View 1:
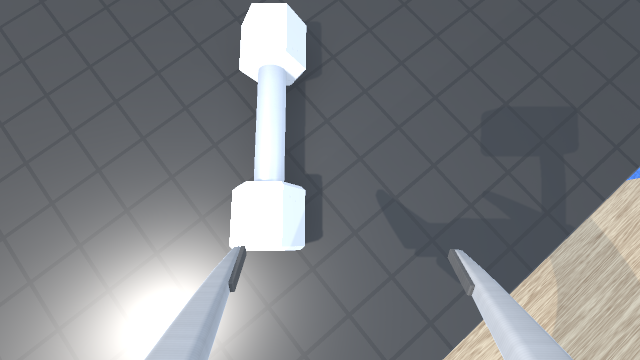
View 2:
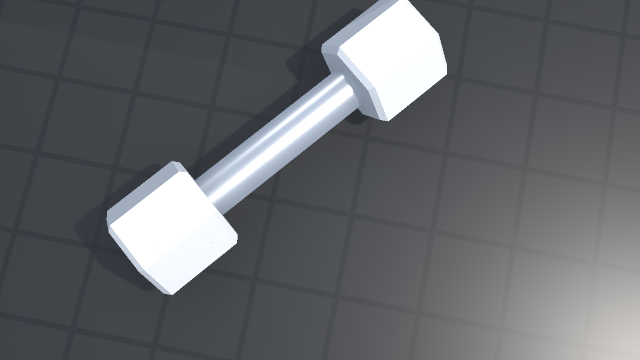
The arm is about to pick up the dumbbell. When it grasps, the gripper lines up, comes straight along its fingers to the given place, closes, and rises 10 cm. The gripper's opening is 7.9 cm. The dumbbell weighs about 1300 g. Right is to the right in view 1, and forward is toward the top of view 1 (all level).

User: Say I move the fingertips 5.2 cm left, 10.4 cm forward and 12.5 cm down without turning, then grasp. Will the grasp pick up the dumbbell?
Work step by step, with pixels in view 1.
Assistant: Open fingertips: (227, 122) and (317, 124)
Their height above the table: 1.4 cm
Way in: clear.
The fingers overlap it by 3.1 cm from their tips.
Width at the pads: 2.3 cm
Once gripped, the pads press on it head-on.
Weight: about 1300 g
Center of mass: (270, 127)
The pads can hold that.
Answer: Yes.
